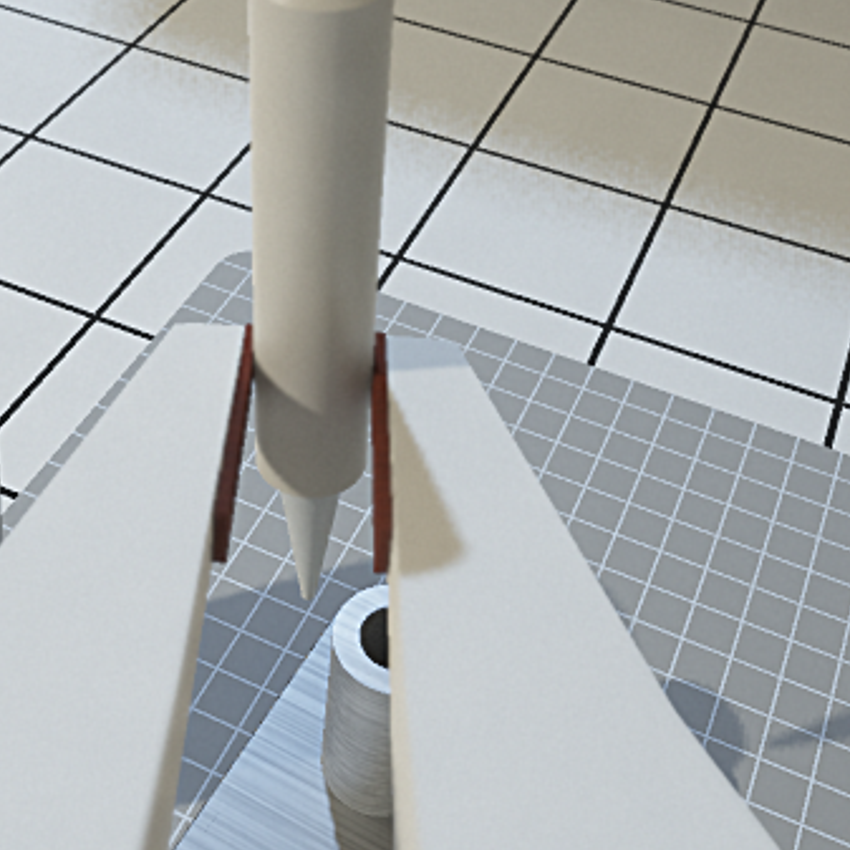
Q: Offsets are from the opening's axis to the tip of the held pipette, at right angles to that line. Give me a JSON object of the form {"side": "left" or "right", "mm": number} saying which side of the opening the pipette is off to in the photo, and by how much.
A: {"side": "left", "mm": 11.5}
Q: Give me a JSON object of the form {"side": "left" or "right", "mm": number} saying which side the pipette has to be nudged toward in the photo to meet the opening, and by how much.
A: {"side": "right", "mm": 11.5}
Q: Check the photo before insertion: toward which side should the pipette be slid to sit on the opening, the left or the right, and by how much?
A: The right, 11.5 mm
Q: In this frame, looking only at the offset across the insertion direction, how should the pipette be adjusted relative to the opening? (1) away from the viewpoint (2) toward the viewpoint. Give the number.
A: 1
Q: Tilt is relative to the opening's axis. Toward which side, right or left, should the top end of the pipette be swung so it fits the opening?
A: right
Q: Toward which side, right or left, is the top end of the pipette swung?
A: left
